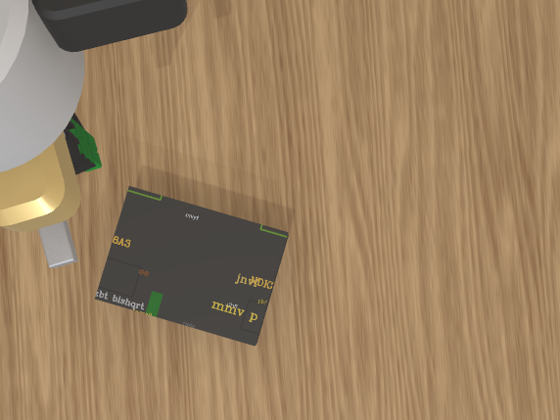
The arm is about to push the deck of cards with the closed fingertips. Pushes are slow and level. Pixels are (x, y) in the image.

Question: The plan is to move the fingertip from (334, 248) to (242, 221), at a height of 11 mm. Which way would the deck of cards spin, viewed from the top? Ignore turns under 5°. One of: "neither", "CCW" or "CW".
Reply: CCW
